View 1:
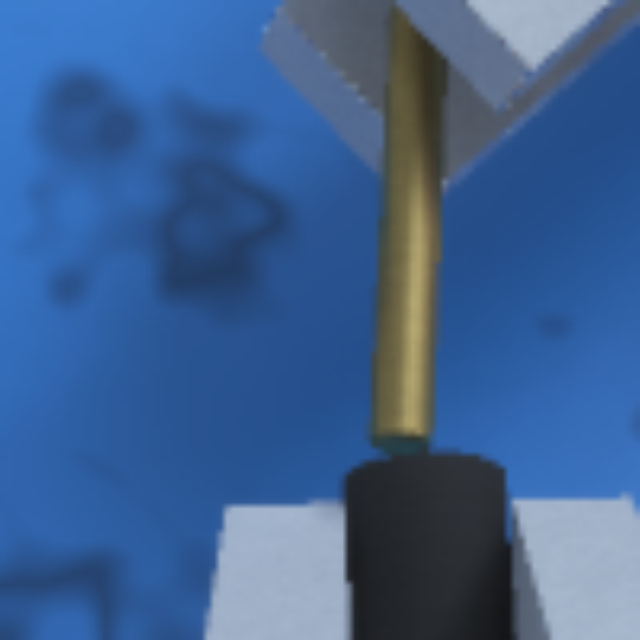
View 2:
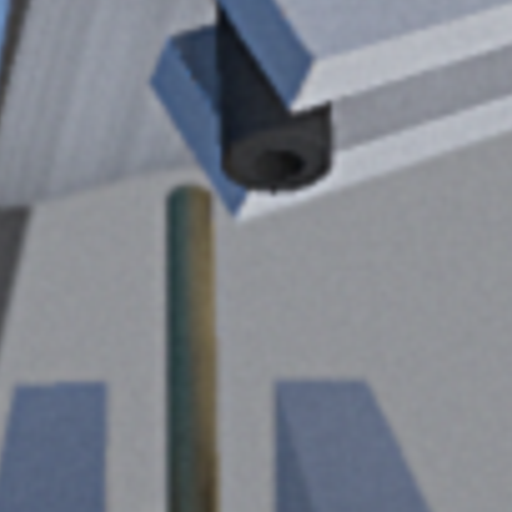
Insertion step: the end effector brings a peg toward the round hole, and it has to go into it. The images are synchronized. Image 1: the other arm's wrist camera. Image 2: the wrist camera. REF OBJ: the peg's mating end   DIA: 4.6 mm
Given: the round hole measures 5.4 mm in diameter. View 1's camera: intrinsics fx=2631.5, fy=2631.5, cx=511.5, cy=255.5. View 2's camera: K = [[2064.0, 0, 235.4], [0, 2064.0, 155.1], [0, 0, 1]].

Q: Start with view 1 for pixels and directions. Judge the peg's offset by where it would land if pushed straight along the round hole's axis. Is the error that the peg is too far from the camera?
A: Yes

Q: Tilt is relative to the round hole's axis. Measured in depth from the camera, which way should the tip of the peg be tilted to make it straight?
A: Away from the camera

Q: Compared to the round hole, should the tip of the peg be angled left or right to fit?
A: Right.

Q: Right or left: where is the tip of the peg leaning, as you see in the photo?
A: left
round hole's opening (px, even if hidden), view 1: (423, 472)
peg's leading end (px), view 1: (400, 447)
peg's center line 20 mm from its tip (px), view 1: (411, 190)
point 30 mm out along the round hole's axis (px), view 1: (400, 66)
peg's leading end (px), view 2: (189, 196)
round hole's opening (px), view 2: (277, 165)
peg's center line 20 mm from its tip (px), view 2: (191, 370)
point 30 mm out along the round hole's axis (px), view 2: (292, 443)
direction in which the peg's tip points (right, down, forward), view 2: [-0.02, -0.77, 0.64]
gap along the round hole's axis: 4.2 mm
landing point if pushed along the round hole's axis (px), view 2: (188, 160)
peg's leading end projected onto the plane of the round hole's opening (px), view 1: (403, 504)

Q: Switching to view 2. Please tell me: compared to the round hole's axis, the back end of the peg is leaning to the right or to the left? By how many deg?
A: 0°

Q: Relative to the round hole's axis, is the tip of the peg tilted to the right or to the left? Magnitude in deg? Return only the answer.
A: 0°

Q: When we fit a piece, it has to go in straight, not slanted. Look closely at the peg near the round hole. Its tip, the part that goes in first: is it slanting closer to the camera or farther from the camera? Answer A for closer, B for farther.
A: B

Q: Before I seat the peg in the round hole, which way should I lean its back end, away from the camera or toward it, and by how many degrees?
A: Away from the camera, by 6 degrees.
